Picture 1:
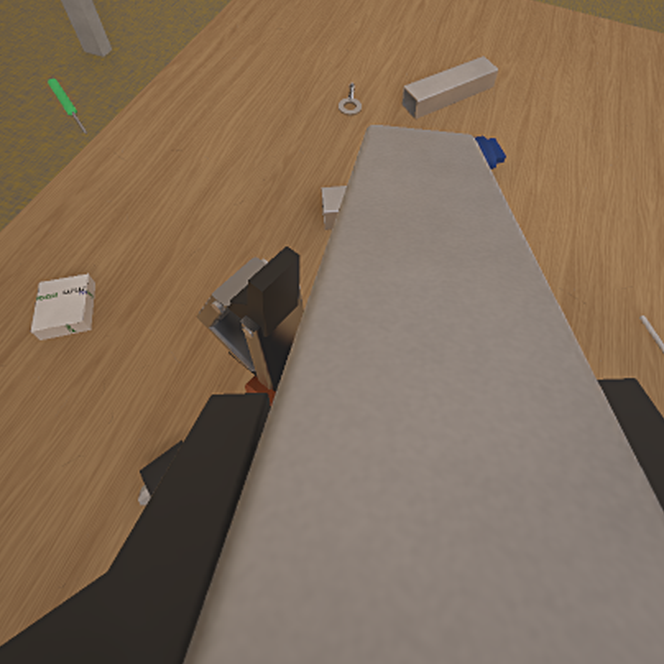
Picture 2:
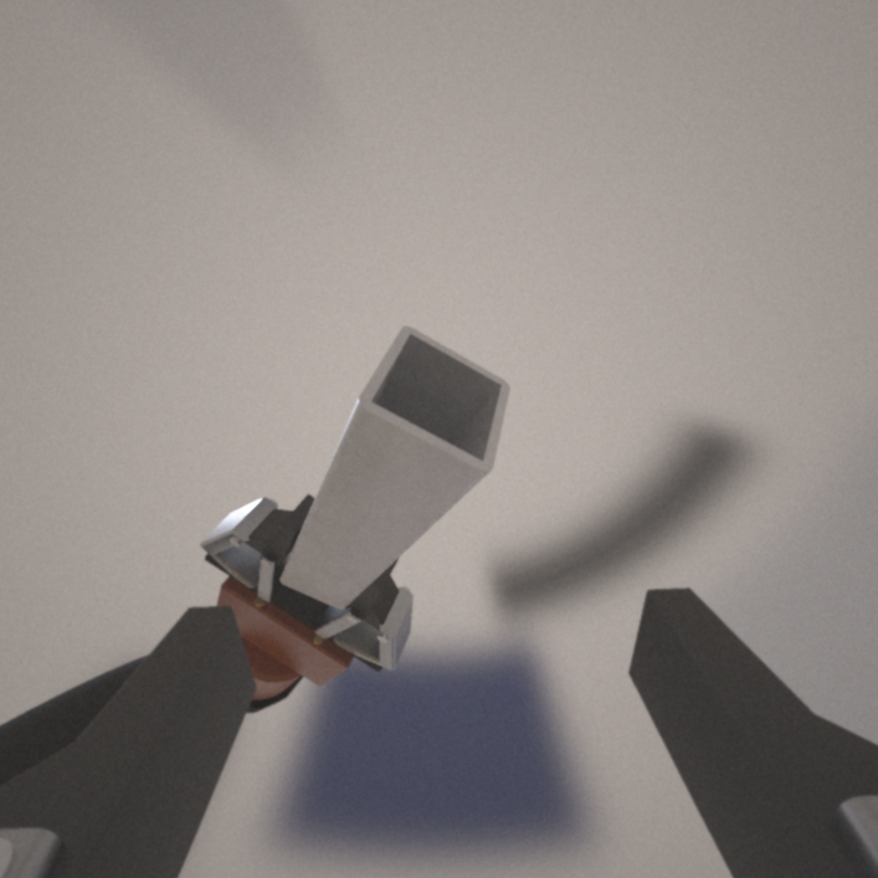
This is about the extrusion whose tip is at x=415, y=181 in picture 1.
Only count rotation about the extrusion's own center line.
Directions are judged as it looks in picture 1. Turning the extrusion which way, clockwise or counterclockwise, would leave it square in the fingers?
Counterclockwise

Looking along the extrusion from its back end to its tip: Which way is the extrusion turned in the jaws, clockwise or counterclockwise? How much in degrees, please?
Clockwise, 8.3 degrees

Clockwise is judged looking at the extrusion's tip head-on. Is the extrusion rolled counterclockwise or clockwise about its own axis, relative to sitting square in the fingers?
Counterclockwise

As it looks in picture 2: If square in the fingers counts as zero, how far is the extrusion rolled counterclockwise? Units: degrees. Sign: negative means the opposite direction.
8.3
